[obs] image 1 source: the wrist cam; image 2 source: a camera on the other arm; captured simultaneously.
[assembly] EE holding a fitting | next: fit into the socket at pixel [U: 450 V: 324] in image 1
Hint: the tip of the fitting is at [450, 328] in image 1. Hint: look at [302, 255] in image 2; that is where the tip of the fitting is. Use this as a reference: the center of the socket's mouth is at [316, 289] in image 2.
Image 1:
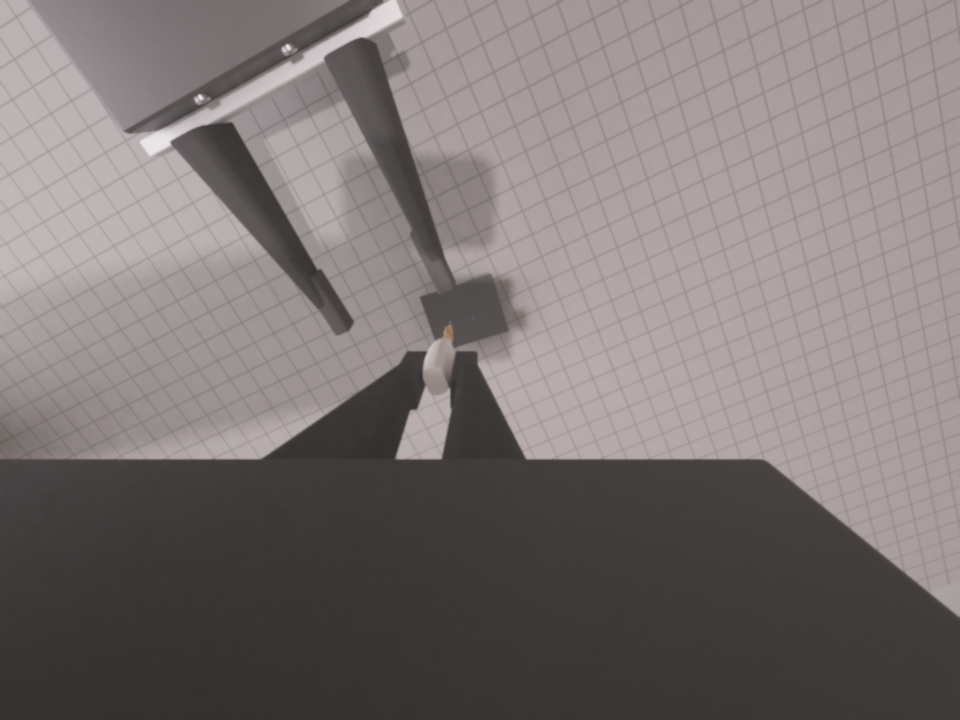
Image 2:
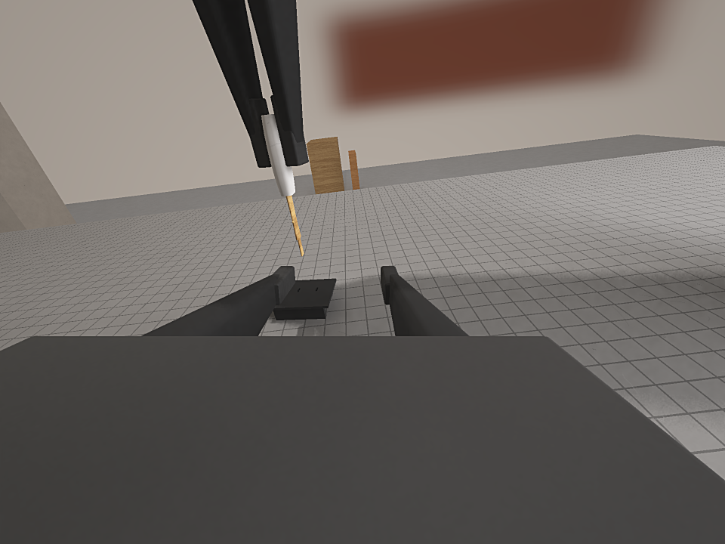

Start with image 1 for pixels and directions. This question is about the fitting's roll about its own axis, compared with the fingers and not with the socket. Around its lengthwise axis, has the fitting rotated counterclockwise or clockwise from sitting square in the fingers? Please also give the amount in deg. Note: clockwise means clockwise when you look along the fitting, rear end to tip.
Can't tell exactly from this view: somewhere between 14° counterclockwise and 47° counterclockwise. I'd look again from closer, or from another side.

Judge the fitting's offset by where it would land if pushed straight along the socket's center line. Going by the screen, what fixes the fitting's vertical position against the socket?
Bring it lower

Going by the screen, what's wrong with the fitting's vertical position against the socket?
It's high

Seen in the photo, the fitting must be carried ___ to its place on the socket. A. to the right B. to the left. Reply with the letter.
B

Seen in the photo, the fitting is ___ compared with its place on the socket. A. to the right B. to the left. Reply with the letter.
A

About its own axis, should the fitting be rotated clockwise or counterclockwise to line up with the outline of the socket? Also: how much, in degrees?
Unclear from this view: probably between 12° clockwise and 21° counterclockwise. A closer look or another angle would help.
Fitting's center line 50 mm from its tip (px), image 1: [441, 362]
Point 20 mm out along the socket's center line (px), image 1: [447, 334]
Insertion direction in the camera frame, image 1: [0.00, -0.29, 0.96]
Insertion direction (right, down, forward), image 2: [0.11, 0.86, 0.49]
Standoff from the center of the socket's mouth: 25.1 mm
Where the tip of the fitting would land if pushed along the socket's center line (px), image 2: [311, 292]
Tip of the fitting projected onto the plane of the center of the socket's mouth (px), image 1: [454, 317]
